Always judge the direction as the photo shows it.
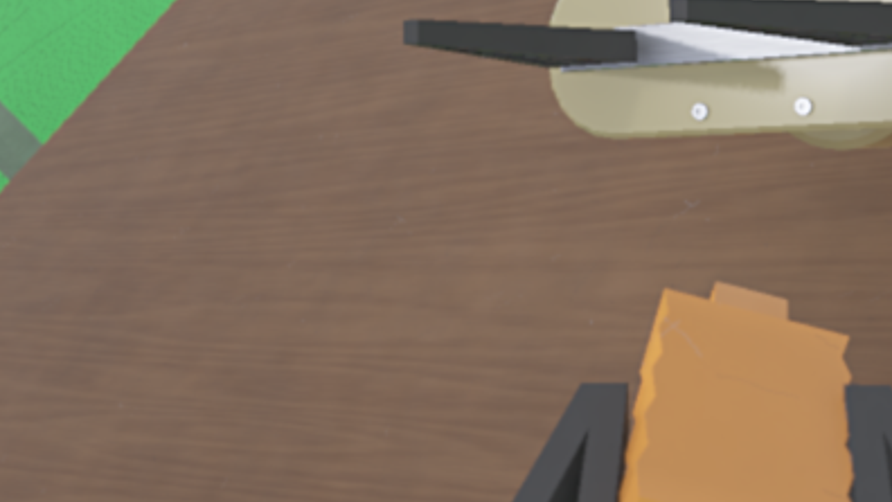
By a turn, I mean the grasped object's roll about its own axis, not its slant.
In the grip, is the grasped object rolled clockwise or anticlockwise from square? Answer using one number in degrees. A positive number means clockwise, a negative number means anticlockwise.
15
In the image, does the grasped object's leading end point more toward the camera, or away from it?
away
